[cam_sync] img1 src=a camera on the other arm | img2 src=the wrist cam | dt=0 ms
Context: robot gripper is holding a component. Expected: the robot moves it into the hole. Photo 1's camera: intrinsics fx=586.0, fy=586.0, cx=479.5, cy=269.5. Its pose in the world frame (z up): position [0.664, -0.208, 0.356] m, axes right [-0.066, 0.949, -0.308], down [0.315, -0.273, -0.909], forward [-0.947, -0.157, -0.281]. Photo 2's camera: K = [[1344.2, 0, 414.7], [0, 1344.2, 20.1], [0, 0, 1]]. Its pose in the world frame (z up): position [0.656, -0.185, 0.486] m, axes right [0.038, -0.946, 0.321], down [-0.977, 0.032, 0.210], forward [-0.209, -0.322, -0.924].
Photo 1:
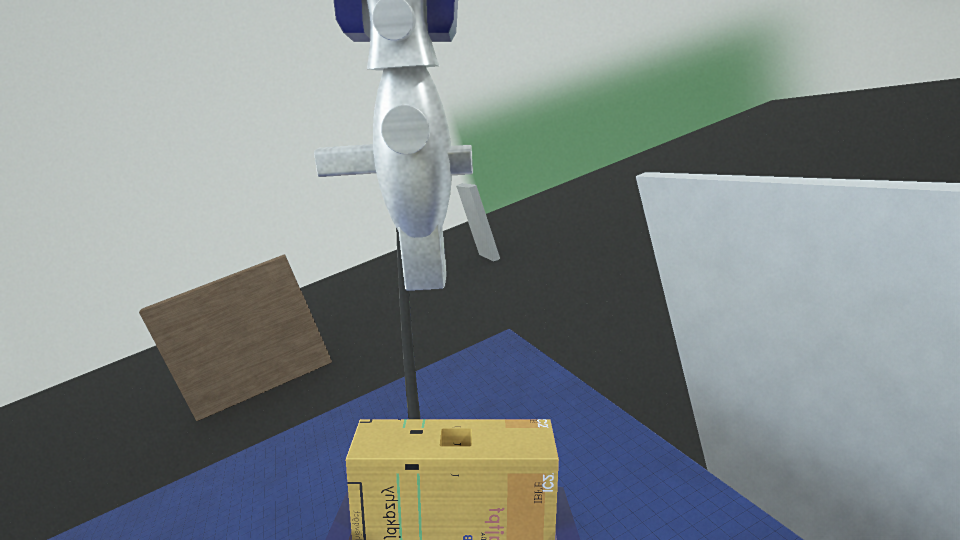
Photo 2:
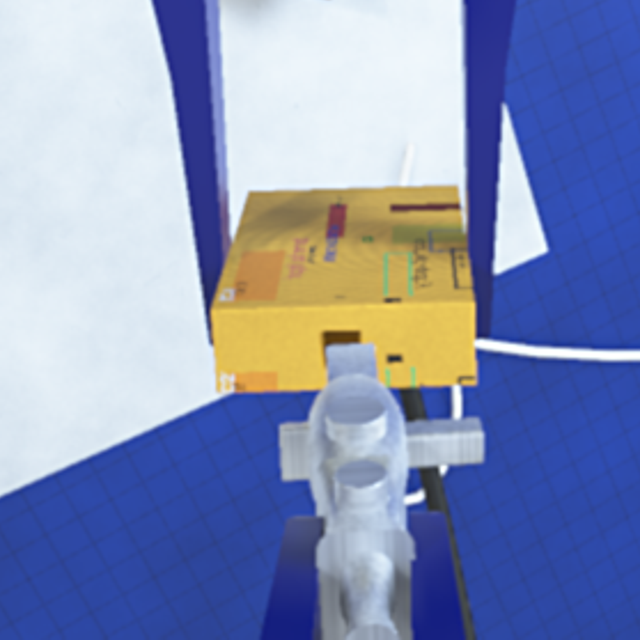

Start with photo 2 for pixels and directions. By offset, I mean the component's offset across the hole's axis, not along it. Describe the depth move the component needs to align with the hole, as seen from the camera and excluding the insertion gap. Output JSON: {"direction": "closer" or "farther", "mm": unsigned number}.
{"direction": "farther", "mm": 18.3}
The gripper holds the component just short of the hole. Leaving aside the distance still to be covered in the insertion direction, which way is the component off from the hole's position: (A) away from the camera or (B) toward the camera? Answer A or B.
B
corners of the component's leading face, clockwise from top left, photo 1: (409, 278), (446, 276), (444, 288), (405, 291)
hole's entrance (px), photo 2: (341, 349)
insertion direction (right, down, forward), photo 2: [-0.01, -0.22, 0.97]
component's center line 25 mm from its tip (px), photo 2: (358, 469)
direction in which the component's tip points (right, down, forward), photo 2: [-0.08, -0.22, 0.97]
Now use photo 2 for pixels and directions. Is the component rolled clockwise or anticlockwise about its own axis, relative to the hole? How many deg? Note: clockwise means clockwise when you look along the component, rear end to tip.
0°
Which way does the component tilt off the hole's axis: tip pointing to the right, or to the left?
left
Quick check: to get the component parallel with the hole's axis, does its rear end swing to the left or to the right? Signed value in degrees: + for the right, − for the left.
-4
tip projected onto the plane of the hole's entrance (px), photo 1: (432, 493)
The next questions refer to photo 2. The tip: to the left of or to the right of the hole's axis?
right
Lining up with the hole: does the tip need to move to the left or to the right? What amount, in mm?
1.6 mm left
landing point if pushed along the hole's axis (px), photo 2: (359, 245)
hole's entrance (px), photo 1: (456, 437)
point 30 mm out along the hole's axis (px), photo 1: (454, 305)
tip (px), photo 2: (350, 365)
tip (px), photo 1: (426, 283)
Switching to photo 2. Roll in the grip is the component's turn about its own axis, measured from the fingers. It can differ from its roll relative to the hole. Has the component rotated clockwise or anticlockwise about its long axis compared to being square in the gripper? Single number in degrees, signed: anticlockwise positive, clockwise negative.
0
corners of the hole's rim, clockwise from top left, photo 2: (319, 331), (360, 329), (362, 367), (321, 368)
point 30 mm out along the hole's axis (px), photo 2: (332, 446)
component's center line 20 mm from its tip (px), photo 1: (414, 159)
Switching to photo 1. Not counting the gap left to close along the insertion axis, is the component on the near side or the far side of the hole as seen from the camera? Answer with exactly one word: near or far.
near
